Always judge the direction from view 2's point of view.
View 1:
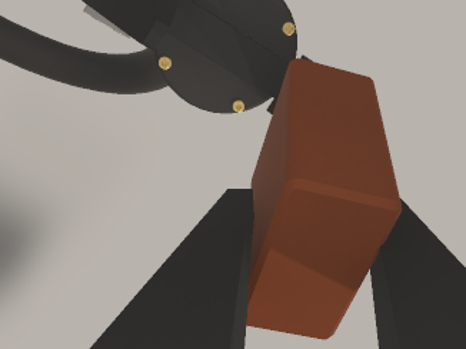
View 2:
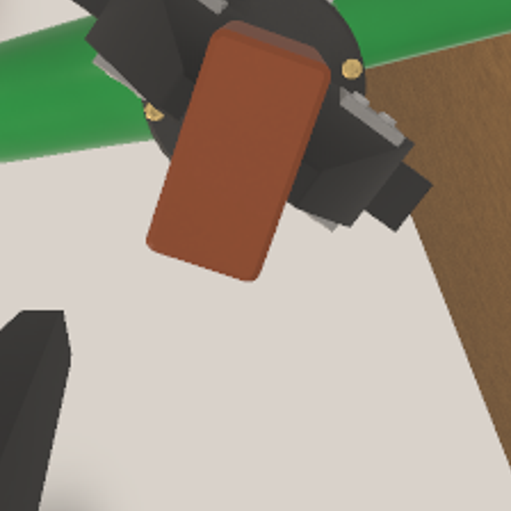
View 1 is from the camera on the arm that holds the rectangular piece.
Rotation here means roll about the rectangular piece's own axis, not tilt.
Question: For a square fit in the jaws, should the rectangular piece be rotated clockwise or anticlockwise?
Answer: Clockwise
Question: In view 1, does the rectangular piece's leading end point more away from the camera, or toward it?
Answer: Away
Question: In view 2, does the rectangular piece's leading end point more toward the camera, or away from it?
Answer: Toward
